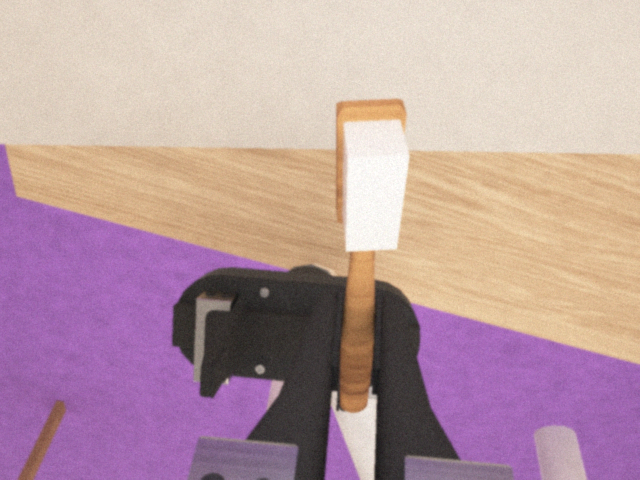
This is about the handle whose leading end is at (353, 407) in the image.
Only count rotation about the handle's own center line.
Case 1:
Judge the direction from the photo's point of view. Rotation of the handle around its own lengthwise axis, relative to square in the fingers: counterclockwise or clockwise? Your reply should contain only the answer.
Counterclockwise

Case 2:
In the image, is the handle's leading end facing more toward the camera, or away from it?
Away

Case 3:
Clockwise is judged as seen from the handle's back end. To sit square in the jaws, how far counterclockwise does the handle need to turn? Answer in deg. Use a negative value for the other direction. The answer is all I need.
-8
